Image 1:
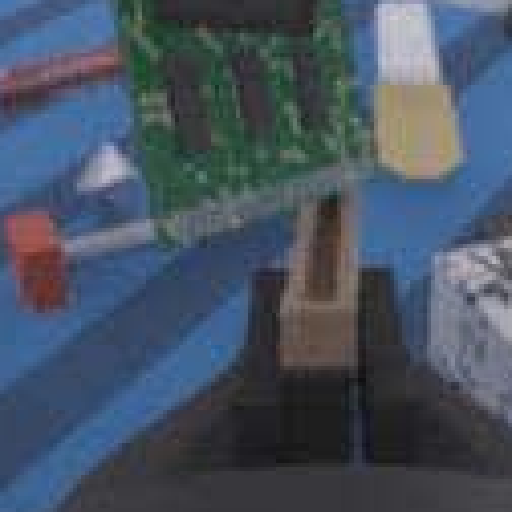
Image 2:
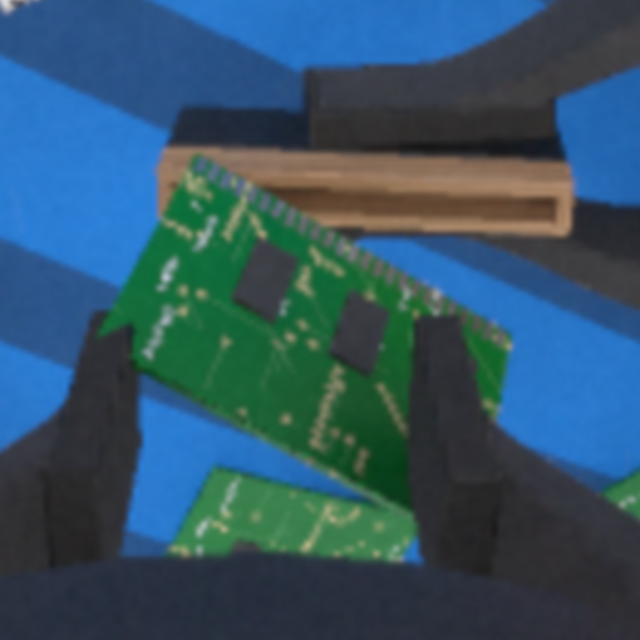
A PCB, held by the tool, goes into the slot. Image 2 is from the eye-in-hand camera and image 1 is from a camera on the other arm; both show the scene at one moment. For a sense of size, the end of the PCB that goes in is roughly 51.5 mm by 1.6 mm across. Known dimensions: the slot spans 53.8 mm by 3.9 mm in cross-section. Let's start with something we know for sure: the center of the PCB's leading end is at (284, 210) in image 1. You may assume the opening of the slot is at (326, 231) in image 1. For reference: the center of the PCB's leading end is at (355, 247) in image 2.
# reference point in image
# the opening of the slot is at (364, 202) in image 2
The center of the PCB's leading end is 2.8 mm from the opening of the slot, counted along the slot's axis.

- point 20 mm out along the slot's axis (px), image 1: (324, 85)

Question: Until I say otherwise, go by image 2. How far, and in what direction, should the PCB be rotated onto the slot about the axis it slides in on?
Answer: 29 degrees counterclockwise

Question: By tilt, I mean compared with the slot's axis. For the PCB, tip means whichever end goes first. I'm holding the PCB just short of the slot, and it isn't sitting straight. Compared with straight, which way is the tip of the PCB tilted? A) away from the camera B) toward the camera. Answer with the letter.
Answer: B

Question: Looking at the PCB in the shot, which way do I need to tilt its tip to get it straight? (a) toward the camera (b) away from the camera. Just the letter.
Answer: b

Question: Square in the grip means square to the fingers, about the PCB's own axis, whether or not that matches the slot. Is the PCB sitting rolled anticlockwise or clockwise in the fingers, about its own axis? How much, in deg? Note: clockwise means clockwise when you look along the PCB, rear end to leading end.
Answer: clockwise, 27°

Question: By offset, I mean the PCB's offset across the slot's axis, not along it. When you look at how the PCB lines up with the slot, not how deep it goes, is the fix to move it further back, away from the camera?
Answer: No

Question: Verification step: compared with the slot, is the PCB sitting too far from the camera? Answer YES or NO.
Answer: YES
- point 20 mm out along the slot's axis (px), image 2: (359, 273)
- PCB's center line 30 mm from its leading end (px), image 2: (304, 399)
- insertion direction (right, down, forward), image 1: [0.02, 0.99, 0.16]
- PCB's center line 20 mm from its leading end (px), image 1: (255, 65)
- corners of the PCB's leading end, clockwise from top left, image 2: (200, 152), (509, 331), (503, 337), (195, 160)
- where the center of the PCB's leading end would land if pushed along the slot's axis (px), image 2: (356, 238)
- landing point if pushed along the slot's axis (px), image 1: (284, 229)
